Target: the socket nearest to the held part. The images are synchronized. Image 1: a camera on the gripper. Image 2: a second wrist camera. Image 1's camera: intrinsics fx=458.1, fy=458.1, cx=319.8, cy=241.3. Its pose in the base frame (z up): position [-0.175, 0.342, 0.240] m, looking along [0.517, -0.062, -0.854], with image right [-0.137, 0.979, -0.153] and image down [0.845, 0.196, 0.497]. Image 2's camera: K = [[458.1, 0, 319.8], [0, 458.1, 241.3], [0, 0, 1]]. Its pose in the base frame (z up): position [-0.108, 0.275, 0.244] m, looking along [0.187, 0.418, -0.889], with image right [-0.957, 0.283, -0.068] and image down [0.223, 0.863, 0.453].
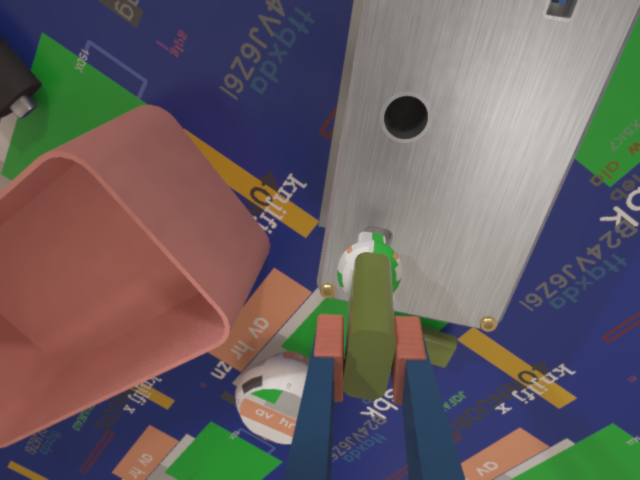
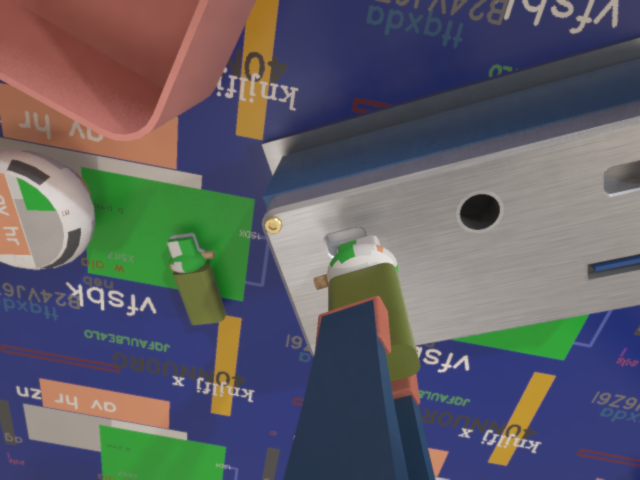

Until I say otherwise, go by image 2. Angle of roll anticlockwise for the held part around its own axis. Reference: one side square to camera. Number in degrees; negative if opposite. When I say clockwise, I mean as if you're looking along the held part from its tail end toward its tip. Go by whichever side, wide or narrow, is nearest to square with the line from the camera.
+12
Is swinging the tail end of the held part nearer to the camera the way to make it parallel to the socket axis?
yes
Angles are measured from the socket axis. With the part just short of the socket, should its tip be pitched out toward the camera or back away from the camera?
Back away from the camera
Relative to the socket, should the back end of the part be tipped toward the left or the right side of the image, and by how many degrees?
Toward the left side, 3 degrees
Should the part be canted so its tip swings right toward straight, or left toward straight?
Right
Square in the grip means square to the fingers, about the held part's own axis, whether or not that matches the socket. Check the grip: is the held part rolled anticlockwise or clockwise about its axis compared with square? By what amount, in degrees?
clockwise, 7°
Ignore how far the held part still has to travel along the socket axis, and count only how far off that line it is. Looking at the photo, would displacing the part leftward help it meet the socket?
Yes
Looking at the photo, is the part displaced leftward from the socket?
No
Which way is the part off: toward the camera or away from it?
Toward the camera, 4 mm.
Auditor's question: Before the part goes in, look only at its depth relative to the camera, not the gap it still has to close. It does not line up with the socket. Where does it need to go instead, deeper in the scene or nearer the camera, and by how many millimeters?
Deeper in the scene, 4 mm
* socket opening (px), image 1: (375,246)
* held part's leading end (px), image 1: (369,250)
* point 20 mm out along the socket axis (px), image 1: (372,275)
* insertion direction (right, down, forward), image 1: [0.15, -0.50, 0.85]
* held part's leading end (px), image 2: (359,250)
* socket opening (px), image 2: (346,242)
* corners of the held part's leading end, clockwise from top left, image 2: (336,245), (375,233), (382,254), (344,265)
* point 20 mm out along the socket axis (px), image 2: (345,268)
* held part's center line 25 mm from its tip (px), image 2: (364,290)
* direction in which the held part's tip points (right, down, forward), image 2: [0.02, -0.48, 0.87]
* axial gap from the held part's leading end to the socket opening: 14 mm
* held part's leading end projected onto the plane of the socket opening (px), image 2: (359,233)
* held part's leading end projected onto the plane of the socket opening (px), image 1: (371,232)
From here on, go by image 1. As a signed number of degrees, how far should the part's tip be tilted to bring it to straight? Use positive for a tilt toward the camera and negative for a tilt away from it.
+2°
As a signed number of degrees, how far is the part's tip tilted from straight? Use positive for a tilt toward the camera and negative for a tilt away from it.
-2°
